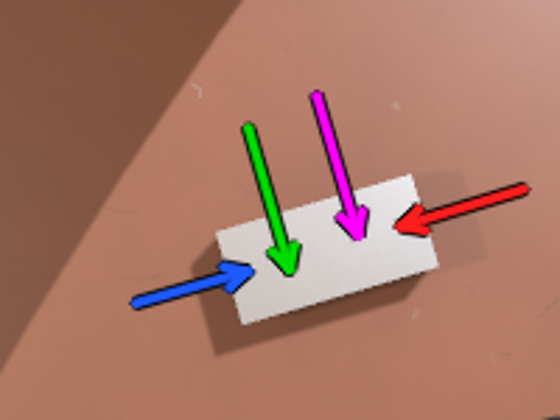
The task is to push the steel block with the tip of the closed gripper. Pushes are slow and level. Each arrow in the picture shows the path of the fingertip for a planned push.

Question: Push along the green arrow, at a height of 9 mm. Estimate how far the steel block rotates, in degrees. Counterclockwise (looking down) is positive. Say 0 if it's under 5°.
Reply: 36
